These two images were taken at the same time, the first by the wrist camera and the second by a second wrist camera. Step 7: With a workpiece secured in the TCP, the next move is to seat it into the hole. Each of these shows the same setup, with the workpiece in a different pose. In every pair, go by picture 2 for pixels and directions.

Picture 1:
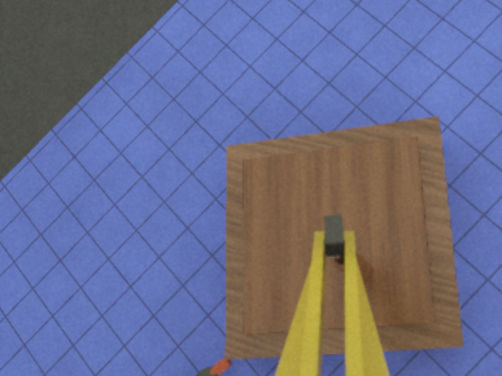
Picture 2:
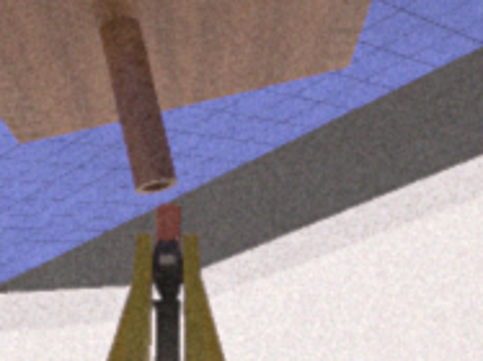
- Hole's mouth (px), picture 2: (156, 186)
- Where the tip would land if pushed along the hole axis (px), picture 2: (163, 186)

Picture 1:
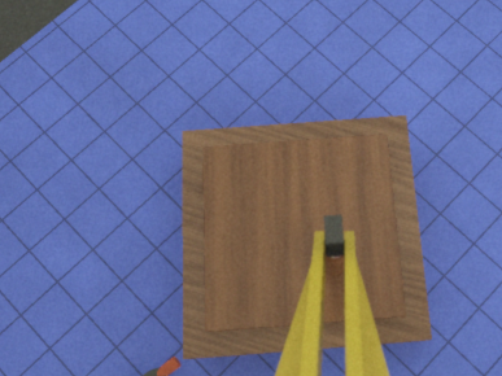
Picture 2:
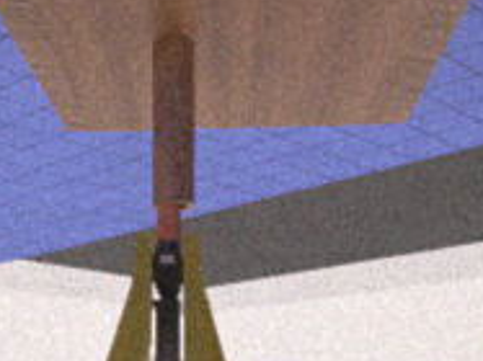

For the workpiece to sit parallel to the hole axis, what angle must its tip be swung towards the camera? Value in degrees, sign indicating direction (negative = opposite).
0.0
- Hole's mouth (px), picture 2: (173, 206)
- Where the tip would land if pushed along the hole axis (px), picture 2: (168, 205)

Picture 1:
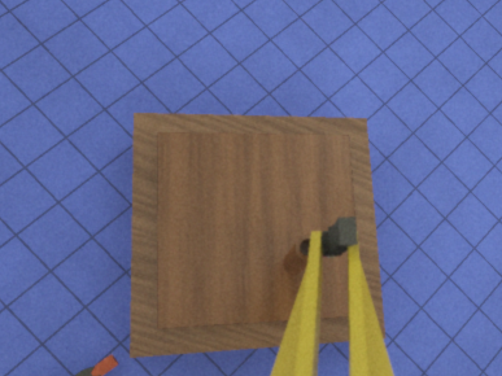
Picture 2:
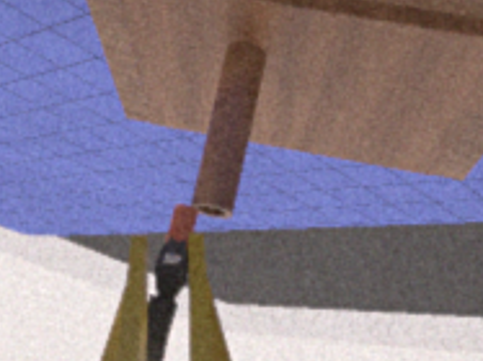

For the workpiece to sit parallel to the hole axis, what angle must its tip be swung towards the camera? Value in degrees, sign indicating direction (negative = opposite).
0.3
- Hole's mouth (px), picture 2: (211, 211)
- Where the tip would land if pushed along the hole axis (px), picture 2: (187, 205)
